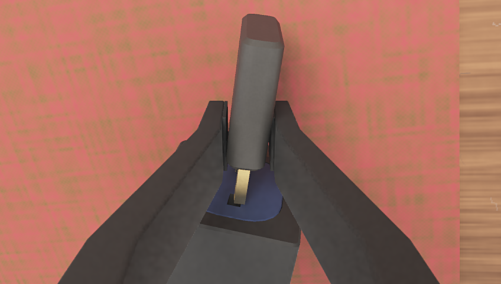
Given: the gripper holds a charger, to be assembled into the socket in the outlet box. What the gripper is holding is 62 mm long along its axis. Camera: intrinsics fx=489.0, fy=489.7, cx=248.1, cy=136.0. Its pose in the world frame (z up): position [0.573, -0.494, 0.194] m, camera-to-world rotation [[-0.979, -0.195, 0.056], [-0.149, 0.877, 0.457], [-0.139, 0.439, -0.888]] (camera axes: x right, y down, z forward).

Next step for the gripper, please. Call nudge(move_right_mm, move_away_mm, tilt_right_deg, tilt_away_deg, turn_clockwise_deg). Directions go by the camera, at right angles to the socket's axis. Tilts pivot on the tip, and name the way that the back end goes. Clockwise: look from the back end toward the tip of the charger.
nudge(-0.1, 0.2, 1, -1, 8)

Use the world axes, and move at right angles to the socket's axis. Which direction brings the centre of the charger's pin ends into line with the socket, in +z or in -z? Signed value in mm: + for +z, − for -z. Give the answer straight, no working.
-0.2

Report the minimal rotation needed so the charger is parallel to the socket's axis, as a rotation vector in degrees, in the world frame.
[-1, 0, -1]

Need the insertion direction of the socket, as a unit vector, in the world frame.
[0.00, 1.00, 0.00]

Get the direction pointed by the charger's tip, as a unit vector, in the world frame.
[-0.02, 1.00, 0.01]
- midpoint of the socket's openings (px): (239, 184)
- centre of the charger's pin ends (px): (239, 184)
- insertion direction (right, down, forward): [-0.15, 0.88, 0.46]
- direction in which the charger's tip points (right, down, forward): [-0.13, 0.89, 0.45]

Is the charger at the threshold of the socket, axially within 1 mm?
yes
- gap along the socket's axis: 0.4 mm
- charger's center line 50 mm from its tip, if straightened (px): (260, 62)
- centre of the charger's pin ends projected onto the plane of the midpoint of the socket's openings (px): (239, 184)
